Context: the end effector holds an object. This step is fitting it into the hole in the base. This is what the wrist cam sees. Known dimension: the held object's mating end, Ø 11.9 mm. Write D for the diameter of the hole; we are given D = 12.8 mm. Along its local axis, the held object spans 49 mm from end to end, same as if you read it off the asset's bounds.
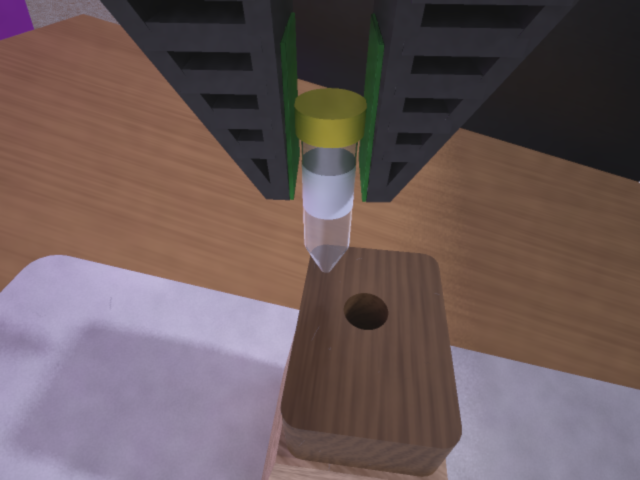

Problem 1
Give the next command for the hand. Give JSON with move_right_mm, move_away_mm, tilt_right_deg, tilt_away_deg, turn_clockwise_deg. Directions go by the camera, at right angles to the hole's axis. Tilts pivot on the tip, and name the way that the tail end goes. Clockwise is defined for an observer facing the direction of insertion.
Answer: {"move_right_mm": 12.4, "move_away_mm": -6.8, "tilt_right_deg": 0, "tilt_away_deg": 0, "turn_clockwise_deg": 0}
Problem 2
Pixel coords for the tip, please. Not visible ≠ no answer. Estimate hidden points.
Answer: (326, 268)
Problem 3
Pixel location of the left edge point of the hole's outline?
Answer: (343, 308)
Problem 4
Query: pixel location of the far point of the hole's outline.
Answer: (366, 293)
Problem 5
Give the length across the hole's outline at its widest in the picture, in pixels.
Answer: 45
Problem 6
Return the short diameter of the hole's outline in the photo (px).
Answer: 36
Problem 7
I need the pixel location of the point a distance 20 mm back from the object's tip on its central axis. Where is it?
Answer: (327, 215)
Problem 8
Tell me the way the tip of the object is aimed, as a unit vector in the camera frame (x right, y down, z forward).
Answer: [-0.01, 0.72, 0.69]
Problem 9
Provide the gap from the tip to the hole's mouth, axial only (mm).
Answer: 8.7
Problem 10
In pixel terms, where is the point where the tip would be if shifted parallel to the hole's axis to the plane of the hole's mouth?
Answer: (325, 287)
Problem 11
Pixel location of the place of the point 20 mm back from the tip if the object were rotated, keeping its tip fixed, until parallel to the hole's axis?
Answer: (327, 215)
